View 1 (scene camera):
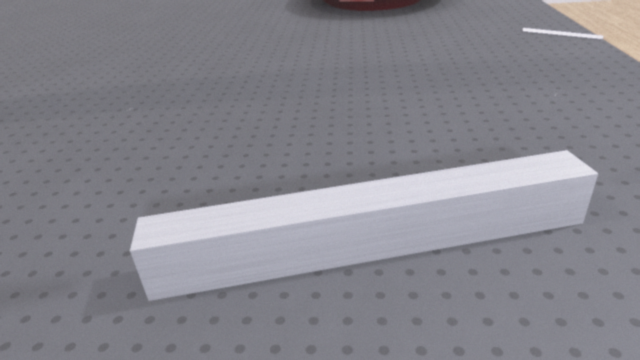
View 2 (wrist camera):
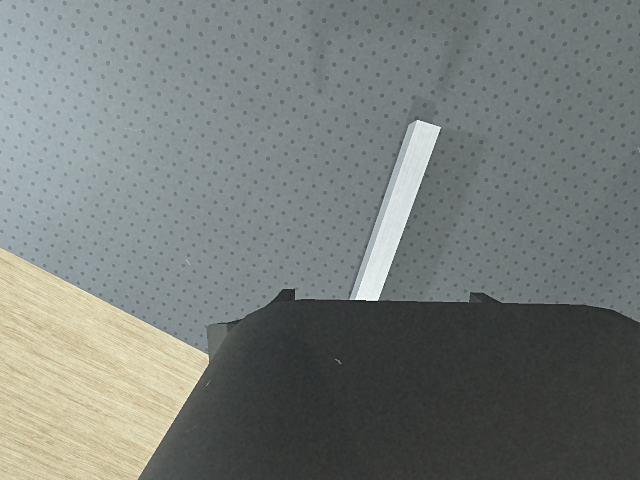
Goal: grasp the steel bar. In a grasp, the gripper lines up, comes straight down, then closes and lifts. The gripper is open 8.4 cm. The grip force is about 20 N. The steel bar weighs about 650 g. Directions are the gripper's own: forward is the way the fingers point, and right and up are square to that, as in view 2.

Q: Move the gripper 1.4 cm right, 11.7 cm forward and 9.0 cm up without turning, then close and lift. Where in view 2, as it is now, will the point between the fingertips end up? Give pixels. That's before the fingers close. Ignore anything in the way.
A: (379, 133)

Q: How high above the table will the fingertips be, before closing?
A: 1.8 cm

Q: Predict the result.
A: A finger hits the steel bar on the way in.
